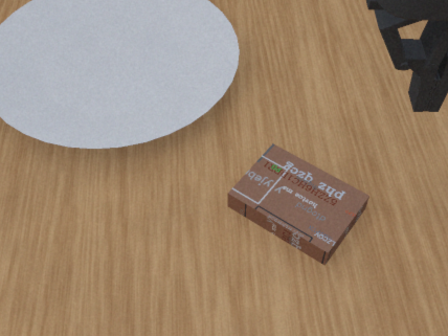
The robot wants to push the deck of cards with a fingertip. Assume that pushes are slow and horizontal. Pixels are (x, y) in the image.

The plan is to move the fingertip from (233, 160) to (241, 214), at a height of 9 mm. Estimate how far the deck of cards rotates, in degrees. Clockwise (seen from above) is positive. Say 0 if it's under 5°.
-28
